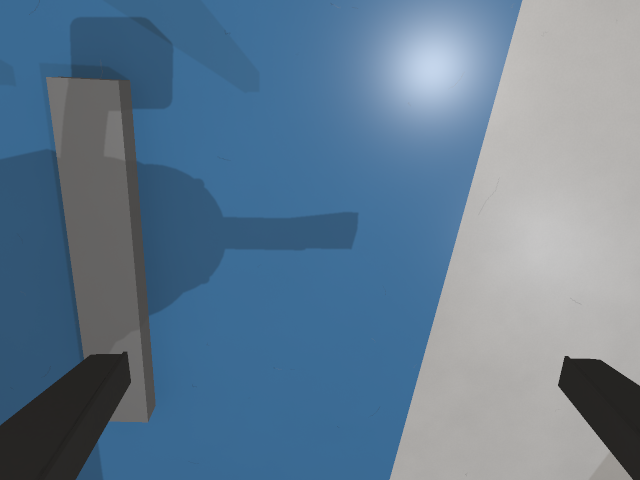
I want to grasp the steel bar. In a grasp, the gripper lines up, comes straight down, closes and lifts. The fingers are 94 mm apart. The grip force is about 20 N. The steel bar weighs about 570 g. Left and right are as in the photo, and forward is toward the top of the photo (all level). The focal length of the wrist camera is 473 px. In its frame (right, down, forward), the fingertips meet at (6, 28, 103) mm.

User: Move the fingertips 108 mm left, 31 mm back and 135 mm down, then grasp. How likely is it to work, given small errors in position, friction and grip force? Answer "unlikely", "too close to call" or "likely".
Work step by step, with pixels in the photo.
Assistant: Open fingertips: (16, 263) and (205, 266)
Their height above the table: 3 mm
Way in: clear.
The fingers overlap it by 11 mm from their tips.
Width at the pads: 29 mm
Once gripped, the pads press on it head-on.
Weight: about 570 g
Center of mass: (109, 266), 1 mm horizontally from the middle of where it's gripped
The pads can hold that.
Answer: likely

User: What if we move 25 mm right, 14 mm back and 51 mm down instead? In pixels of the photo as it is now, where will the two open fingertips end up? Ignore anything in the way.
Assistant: (266, 310) and (549, 314)
